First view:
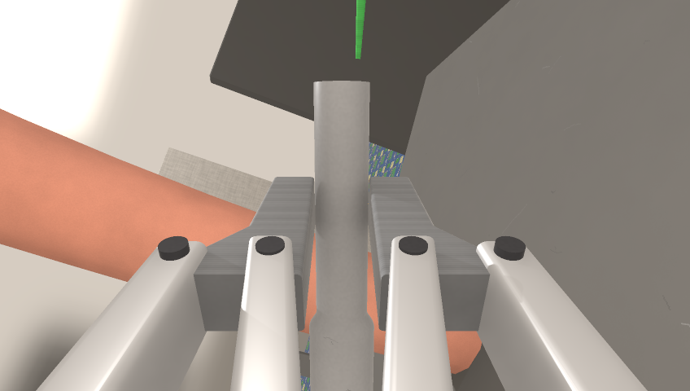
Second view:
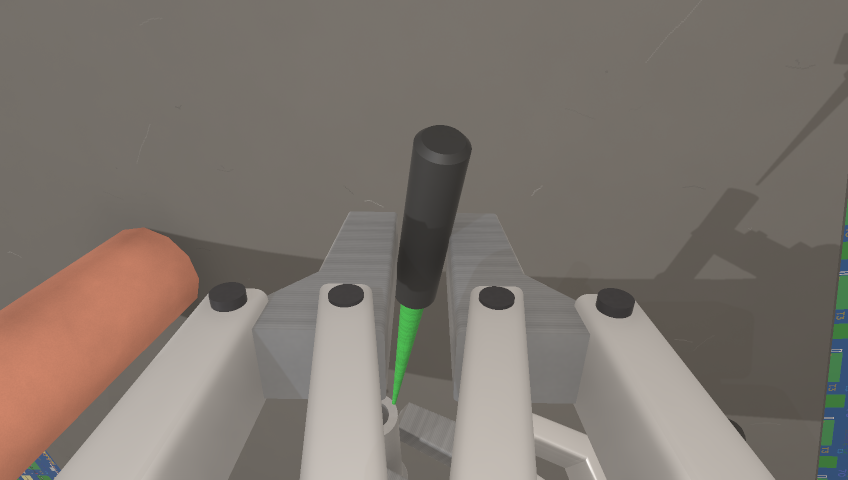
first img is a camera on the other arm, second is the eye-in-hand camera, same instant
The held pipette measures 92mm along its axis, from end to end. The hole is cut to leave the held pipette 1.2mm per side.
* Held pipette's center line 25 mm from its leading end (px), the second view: [402, 360]
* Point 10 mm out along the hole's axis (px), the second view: [373, 400]
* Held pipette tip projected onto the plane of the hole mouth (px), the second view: [394, 409]
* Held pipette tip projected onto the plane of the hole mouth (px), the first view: [357, 81]
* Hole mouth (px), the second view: [375, 415]
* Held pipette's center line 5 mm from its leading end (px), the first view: [359, 33]
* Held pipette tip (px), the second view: [393, 403]
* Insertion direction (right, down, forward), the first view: [0.00, 0.98, 0.20]
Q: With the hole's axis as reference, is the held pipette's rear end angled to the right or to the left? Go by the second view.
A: Right
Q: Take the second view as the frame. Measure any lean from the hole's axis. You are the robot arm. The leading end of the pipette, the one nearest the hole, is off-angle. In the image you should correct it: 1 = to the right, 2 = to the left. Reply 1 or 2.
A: 1
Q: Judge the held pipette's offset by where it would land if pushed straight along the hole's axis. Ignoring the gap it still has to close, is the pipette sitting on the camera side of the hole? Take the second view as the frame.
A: No
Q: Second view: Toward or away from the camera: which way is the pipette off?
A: Away from the camera
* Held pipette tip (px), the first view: [358, 58]
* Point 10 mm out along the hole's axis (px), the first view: [341, 34]
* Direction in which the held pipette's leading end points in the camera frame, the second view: [-0.11, 0.63, 0.76]
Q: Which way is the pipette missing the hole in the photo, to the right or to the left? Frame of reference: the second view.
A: It's missing it to the right.
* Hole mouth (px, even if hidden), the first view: [341, 82]
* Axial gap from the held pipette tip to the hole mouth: 4.5 mm
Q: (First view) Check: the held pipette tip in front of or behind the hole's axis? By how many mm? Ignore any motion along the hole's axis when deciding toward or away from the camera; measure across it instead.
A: In front, 4.2 mm
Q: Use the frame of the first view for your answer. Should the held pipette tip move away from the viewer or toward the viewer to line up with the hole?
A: Away
